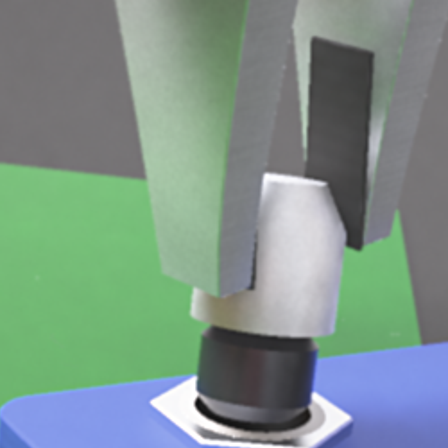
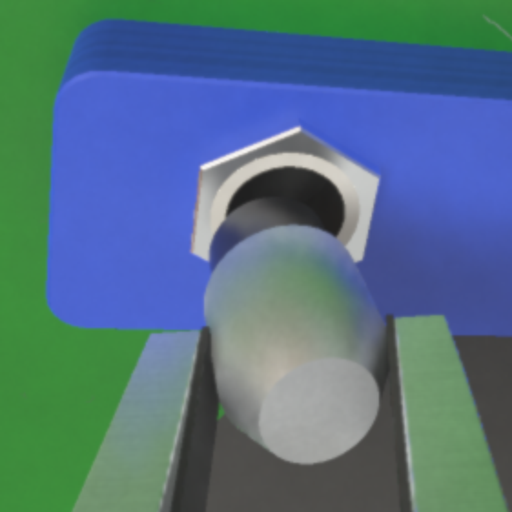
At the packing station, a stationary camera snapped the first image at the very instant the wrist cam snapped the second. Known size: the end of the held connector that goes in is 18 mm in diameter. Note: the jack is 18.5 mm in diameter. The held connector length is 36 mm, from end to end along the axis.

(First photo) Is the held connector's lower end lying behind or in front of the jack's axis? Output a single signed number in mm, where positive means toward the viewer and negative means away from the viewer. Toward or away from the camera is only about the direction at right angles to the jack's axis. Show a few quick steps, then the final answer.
The first photo: tip at (251, 412), jack at (252, 408)
The second photo: tip at (265, 241), jack at (285, 216)
Let g be the gap along the axis, d the offset away from the first photo's camera, and s the offset to the right in the first photo
s ≈ -0.1 mm
In the first photo it looks -0.6 mm out along the axis: 0.92 g + 0.38 d = -0.6
In the second photo it looks 3.2 mm out along the axis: 0.62 g - 0.53 d + 0.57 s = 3.2
Solving: g = 1.3 mm, d = -4.7 mm
=> +4.7
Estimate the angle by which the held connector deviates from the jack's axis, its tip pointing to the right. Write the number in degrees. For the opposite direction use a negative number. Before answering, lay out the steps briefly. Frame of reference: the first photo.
Tip at (251, 412)
30 mm back along its center line: (275, 217)
If it were straight, that would be at (273, 224)
The difference has a component of 1.2 px to the right
At about 6.74 px/mm, that's 1.2 / 6.74 = 0.2 mm
Its back end leans asin(0.2 / 30) = 0° that way
=> 0
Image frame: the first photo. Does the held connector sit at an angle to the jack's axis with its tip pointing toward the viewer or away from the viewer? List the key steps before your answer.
If it were straight, the held connector would be seen about 67° from end-on
It's seen about 78° from end-on
Its back end leans 78 - 67 = 11° away from the viewer, so its tip points toward the viewer
=> Toward
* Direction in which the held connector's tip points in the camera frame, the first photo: [-0.12, 0.99, 0.11]
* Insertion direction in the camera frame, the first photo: [-0.11, 0.95, 0.29]
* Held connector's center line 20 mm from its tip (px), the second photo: (291, 323)
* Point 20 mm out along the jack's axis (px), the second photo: (296, 313)
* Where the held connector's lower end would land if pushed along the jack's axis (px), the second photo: (264, 235)
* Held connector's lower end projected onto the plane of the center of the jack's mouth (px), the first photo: (250, 420)
